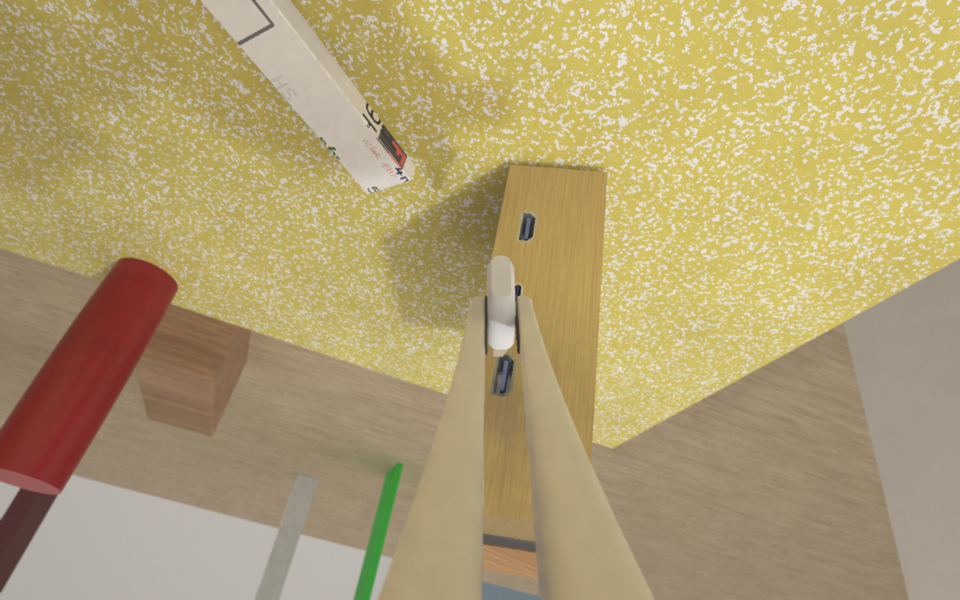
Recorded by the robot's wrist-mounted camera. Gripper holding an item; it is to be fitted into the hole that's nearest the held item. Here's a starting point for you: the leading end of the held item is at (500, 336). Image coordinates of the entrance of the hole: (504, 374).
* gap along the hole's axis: 17.9 mm

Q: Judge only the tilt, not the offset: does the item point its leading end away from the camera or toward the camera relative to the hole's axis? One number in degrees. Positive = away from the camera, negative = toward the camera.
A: 2

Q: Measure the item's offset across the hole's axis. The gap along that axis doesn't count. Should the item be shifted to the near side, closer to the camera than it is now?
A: Yes

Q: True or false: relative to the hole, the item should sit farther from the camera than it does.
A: False

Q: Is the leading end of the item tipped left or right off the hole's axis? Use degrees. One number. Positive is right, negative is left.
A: -1
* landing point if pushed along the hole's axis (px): (501, 365)

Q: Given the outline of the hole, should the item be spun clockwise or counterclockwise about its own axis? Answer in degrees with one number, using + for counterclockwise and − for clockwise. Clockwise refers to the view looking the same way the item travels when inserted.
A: -9

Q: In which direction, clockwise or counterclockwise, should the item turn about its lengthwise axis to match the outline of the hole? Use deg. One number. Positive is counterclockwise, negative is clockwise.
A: -9
